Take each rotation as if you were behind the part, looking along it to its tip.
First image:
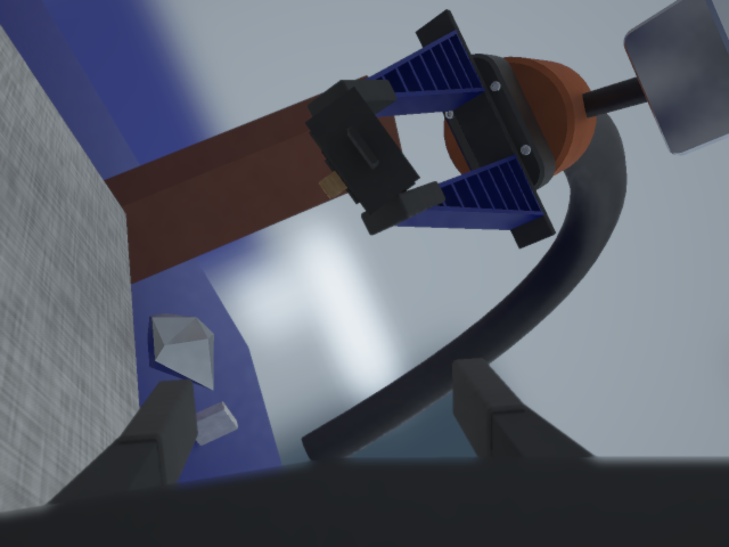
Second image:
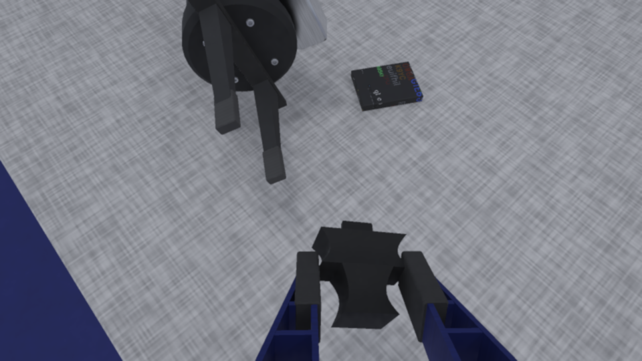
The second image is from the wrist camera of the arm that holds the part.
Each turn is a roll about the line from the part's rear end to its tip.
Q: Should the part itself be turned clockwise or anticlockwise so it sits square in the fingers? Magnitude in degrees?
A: anticlockwise, 10 deg
